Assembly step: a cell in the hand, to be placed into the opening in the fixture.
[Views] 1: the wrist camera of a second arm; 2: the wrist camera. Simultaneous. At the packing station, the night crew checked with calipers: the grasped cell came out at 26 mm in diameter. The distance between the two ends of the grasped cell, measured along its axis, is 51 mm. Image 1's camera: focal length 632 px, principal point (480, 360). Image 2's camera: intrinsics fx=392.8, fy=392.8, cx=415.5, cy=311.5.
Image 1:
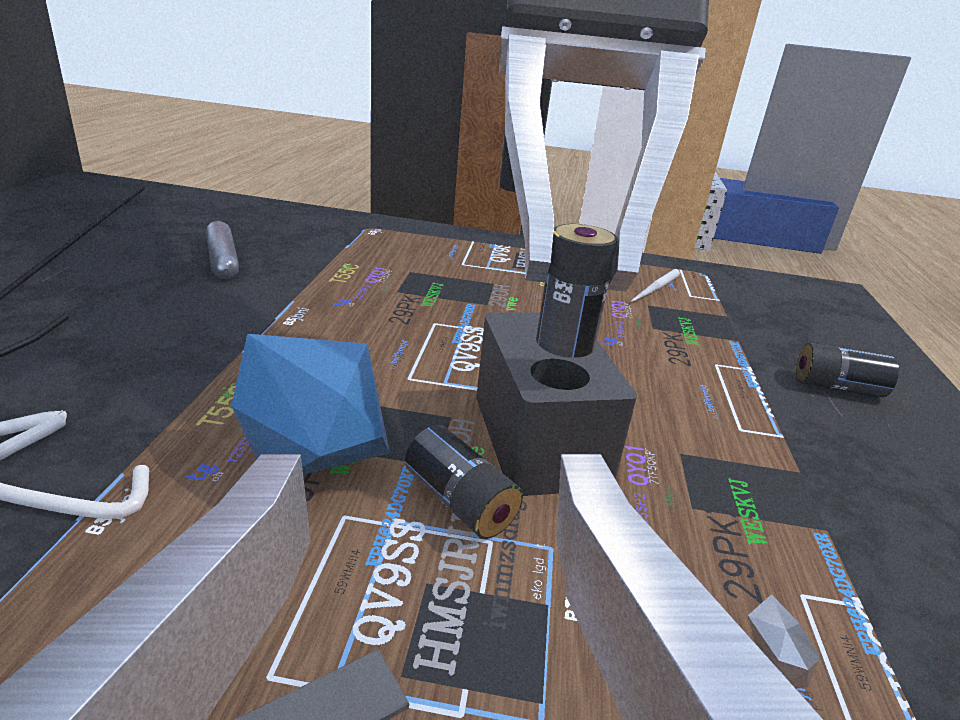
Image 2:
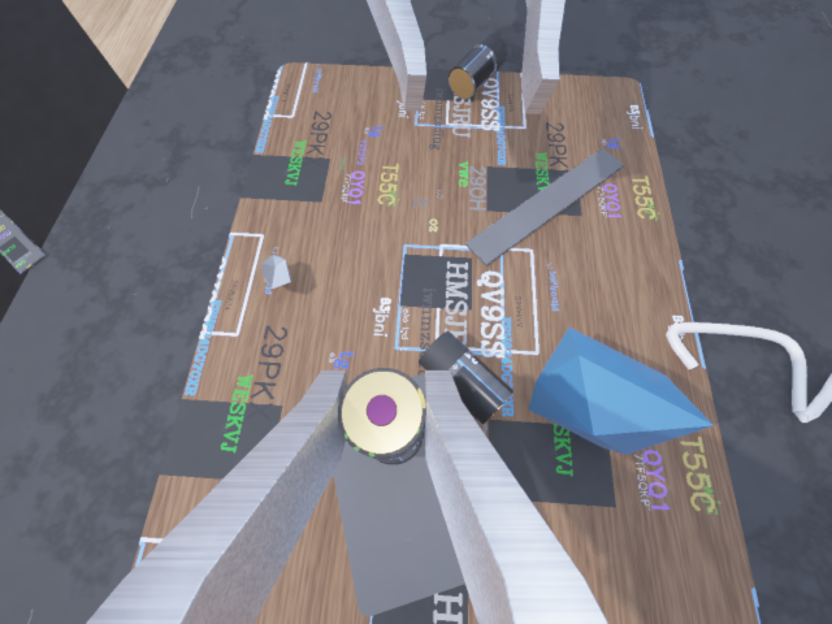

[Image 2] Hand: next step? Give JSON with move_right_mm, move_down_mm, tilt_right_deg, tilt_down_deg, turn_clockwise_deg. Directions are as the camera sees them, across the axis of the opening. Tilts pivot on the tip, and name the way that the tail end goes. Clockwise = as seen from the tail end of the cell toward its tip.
{"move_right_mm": 0.0, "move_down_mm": -0.1, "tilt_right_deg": 0, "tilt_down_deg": 0, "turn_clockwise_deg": 0}

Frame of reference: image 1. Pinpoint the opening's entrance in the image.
(559, 373)

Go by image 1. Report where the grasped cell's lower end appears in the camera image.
(565, 343)

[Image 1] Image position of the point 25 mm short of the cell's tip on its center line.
(574, 291)

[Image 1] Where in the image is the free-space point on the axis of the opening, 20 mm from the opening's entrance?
(567, 334)

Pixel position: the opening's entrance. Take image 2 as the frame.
(393, 432)

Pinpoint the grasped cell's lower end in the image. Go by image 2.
(391, 429)

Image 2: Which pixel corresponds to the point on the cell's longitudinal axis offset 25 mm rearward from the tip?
(387, 421)

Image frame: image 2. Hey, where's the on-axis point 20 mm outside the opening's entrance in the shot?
(391, 427)

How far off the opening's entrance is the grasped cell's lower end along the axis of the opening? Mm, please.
15 mm

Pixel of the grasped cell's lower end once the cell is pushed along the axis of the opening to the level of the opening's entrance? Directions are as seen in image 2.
(393, 432)

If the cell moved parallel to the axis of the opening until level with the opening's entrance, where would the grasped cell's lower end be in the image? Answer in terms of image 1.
(560, 373)
